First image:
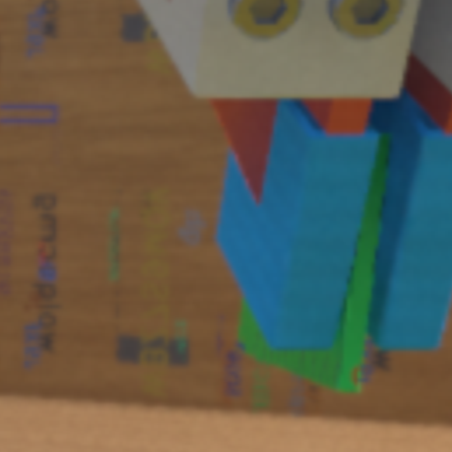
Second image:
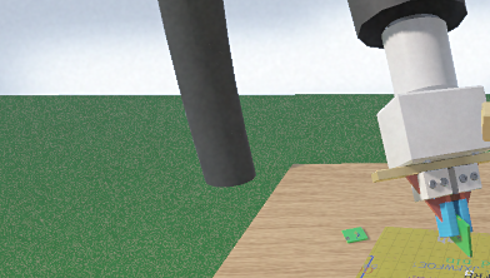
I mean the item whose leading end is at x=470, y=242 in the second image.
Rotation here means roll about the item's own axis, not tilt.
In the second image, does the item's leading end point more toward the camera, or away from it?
Toward
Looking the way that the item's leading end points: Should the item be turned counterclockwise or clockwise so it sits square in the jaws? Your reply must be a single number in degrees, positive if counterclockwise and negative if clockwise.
6
